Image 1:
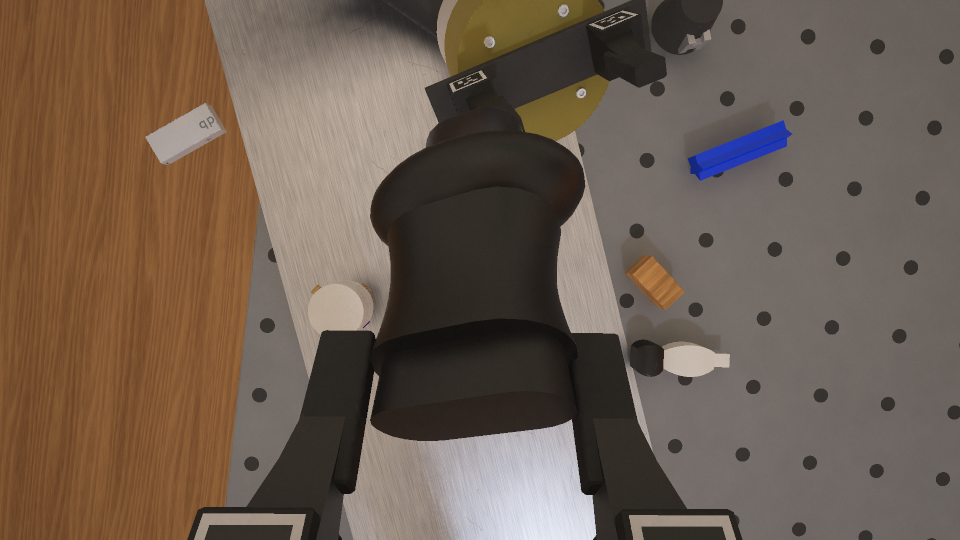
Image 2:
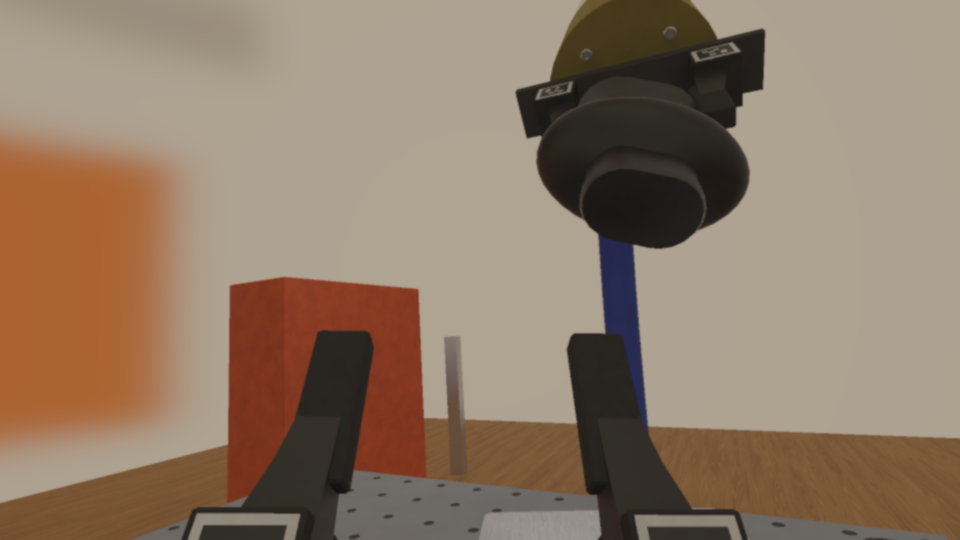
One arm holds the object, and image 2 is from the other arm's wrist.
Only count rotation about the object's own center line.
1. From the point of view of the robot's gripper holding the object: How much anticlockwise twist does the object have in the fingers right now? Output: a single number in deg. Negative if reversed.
23
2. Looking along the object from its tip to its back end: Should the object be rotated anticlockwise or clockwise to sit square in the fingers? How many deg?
23 degrees anticlockwise
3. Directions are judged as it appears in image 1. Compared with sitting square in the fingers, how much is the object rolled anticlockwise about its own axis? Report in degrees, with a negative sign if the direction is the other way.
23
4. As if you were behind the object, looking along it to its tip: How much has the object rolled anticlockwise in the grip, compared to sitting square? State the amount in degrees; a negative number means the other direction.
23
